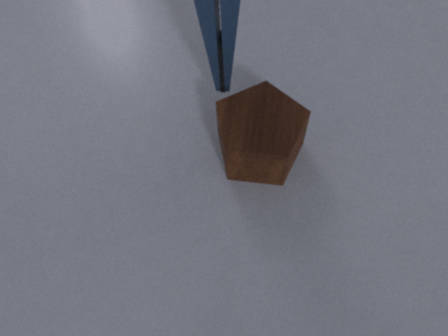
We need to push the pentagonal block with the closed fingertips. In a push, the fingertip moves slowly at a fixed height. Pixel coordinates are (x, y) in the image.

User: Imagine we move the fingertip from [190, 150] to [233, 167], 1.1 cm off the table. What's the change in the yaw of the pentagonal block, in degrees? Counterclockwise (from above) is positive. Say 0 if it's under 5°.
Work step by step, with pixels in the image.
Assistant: In the image, it goes mostly right.
The center of mass is at [260, 135].
The push's line passes below the center of mass.
Pushing right, below the center of mass, turns it counterclockwise.
Answer: 21
